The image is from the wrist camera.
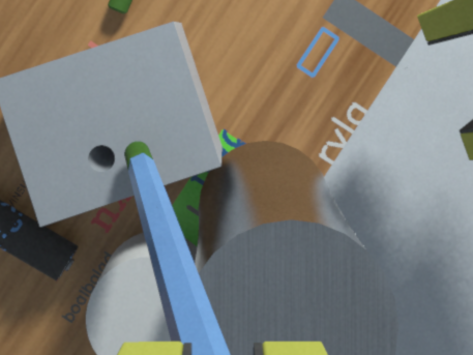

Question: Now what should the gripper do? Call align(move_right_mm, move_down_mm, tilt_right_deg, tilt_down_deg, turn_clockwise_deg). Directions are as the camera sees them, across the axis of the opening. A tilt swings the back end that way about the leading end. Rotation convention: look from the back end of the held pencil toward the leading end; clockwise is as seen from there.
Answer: align(-12.7, 3.1, -15, -7, 0)
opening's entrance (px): (101,158)
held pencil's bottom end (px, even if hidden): (136,152)
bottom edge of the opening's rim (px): (101,171)
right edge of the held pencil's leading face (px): (146,151)
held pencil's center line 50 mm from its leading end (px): (157,217)
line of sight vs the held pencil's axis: 20 degrees
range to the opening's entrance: 19.9 cm
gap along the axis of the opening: 4.7 mm
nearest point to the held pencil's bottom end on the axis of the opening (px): (98,161)
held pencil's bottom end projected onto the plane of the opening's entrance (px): (138,149)
